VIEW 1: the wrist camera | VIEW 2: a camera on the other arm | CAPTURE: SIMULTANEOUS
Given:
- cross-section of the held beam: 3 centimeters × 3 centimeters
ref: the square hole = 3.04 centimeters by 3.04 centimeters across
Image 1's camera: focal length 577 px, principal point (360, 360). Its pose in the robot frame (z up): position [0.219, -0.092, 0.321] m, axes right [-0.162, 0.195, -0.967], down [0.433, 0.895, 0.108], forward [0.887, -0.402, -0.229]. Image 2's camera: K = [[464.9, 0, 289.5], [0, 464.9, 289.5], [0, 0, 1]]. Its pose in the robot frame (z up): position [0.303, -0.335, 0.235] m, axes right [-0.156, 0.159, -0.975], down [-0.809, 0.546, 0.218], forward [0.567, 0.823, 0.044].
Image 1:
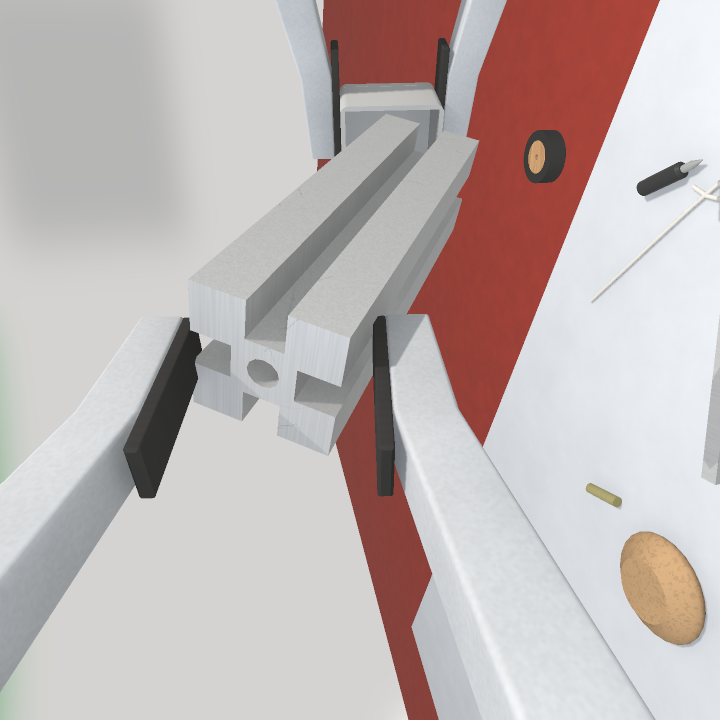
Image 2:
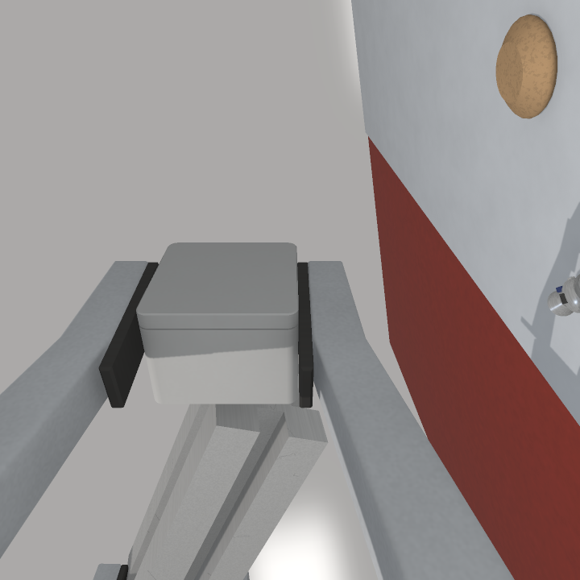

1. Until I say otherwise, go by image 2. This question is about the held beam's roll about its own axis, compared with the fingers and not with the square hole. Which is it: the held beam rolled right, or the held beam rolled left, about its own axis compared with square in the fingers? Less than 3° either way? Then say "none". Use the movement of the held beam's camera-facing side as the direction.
Right
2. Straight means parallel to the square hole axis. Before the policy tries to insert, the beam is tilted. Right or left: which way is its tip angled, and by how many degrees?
Right, 23 degrees
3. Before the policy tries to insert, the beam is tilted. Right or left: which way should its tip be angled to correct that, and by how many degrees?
Left, 23 degrees
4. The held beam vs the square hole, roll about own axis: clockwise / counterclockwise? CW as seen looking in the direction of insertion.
Clockwise
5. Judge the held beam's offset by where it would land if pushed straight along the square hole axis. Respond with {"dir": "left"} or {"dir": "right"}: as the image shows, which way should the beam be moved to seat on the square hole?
{"dir": "left"}
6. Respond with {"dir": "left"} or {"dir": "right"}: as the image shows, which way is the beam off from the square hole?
{"dir": "right"}
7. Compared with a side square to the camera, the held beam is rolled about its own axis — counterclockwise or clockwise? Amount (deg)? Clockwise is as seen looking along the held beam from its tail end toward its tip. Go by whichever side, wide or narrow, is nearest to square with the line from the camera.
Clockwise, 25°
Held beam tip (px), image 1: (421, 173)
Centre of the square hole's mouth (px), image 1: (391, 157)
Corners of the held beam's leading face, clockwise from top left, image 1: (386, 113), (479, 140), (453, 229), (369, 203)
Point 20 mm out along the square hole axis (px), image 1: (396, 182)
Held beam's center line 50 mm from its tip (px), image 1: (369, 239)
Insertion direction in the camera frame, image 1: [-0.04, -0.65, 0.76]
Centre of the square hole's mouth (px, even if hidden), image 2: (232, 357)
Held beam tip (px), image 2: (267, 391)
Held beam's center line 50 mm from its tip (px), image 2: (211, 503)
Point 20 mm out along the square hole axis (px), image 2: (237, 412)
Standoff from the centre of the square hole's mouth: 1.27 cm
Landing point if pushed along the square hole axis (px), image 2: (266, 355)
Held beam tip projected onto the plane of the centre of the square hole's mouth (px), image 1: (416, 158)
